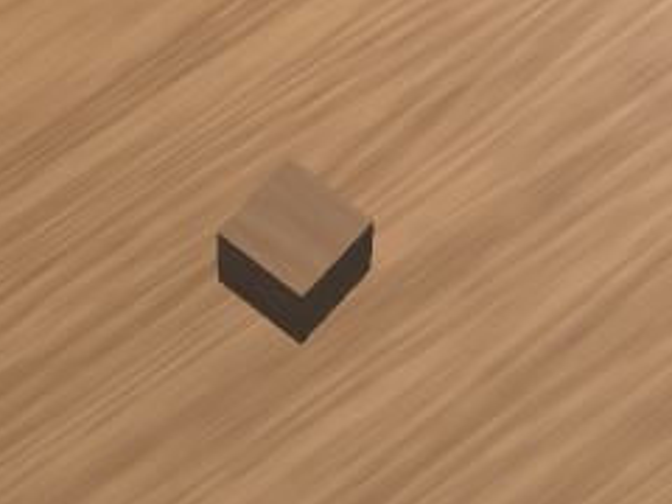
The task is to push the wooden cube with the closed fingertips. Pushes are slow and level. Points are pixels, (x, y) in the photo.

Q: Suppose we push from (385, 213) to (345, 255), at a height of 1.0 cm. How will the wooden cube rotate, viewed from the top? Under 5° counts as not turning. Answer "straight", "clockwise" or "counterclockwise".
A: clockwise
